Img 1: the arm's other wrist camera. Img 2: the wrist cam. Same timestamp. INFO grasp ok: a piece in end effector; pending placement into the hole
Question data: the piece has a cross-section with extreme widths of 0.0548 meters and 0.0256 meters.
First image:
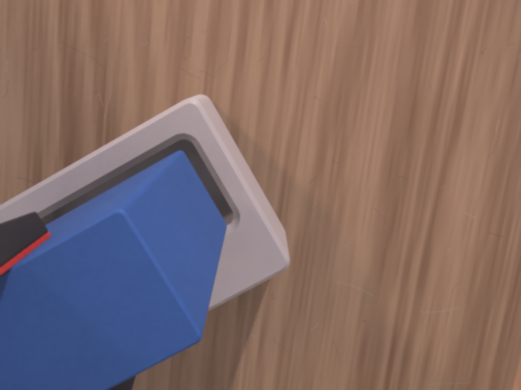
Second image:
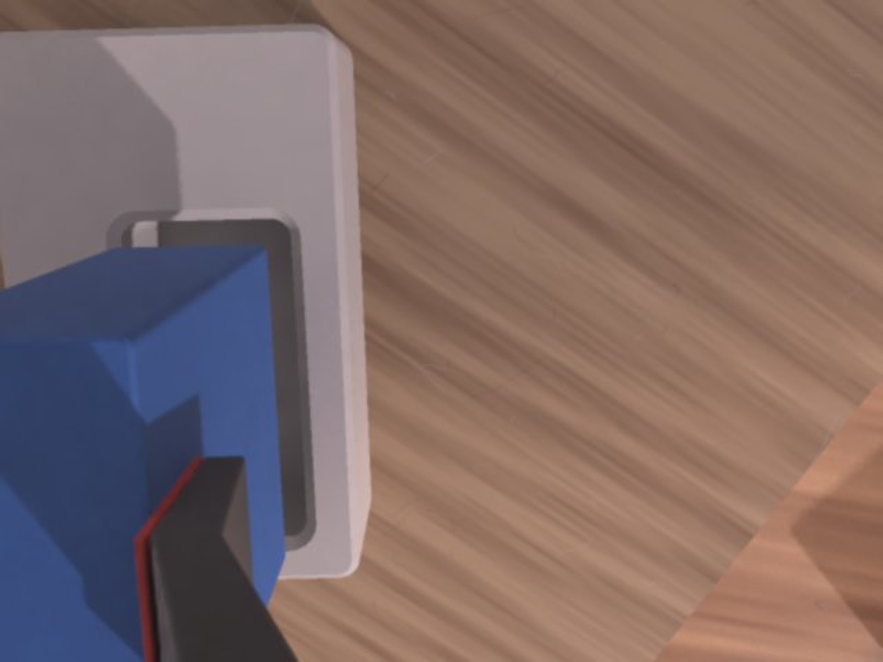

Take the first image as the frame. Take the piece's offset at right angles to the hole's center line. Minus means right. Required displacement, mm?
1 mm
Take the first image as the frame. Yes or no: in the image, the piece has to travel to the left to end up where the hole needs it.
Yes
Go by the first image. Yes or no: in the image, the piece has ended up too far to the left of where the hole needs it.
No
